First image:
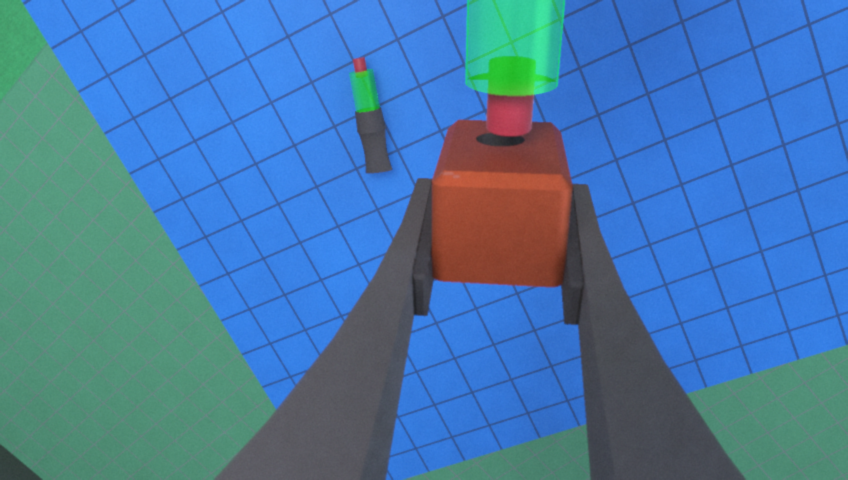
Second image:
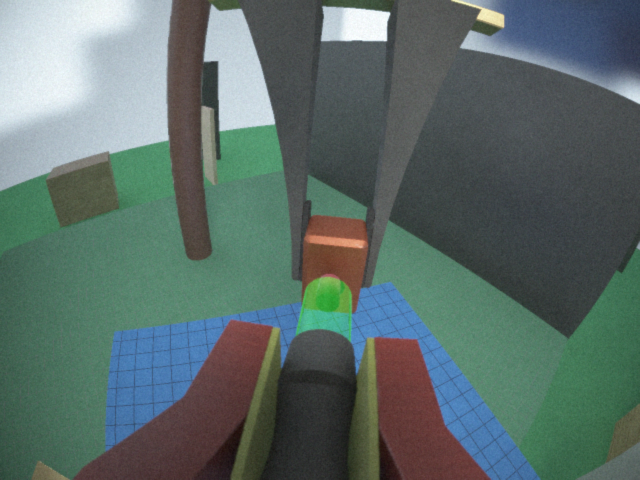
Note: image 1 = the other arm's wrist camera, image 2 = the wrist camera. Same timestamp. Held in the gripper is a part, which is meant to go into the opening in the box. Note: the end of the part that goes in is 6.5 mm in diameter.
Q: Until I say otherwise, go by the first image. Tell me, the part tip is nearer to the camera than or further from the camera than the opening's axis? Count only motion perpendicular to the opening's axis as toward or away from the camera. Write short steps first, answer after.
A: The first image: tip at [508, 129], opening at [500, 139]
The second image: tip at [329, 282], opening at [332, 287]
Let g be the gap along the axis, d the offset away from the first image's camera, and s the offset to the right in the first image
s ≈ 1.2 mm
In the first image it looks 1.5 mm out along the axis: 0.96 g + 0.29 d = 1.5
In the second image it looks -1.3 mm out along the axis: 0.62 g + 0.79 d - 0.02 s = -1.3
Solving: g = 2.7 mm, d = -3.7 mm
=> nearer
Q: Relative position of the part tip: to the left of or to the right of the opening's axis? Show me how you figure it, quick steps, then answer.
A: Tip at [508, 129], opening at [500, 139]
Gap along the axis ≈ 2.7 mm
Pushed straight in, it lands at [507, 147]
Its miss has a component of 7.8 px to the right
Scale that way ≈ 6.74 px/mm
Offset = 7.8 / 6.74 = 1.2 mm
=> right
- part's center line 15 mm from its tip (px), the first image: [514, 21]
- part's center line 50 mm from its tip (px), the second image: [309, 445]
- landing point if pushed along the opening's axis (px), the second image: [330, 277]
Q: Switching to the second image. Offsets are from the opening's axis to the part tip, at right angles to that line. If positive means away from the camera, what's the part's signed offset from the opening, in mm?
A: -3.8 mm
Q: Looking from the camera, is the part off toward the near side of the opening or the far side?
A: Near side
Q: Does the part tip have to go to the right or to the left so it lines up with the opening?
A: right
